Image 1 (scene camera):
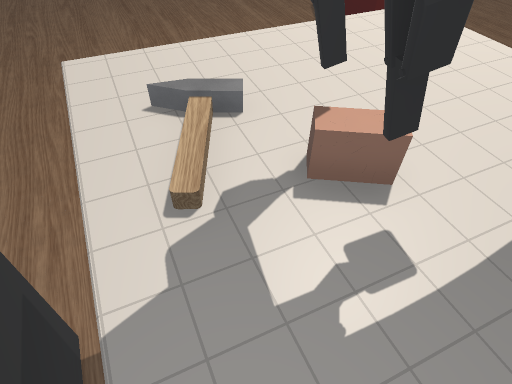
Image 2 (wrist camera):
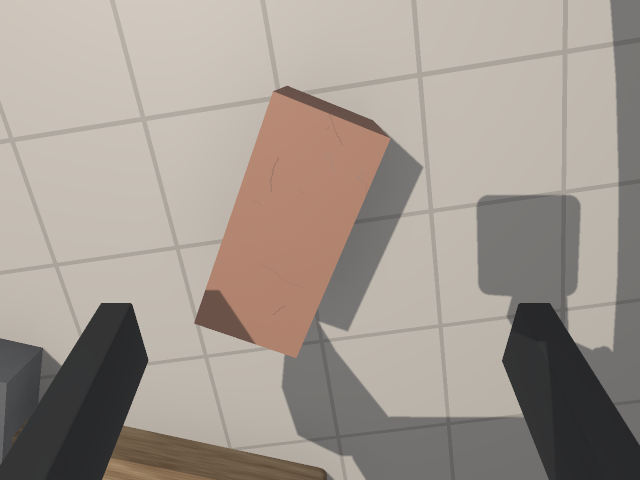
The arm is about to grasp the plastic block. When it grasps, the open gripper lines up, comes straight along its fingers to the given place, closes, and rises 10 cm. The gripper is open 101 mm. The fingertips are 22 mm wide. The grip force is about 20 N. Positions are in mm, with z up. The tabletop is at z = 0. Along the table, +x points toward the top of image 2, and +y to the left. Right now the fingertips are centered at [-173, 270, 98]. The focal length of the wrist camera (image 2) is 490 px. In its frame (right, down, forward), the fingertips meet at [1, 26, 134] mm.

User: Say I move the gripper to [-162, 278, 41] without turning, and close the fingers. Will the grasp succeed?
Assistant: Yes.
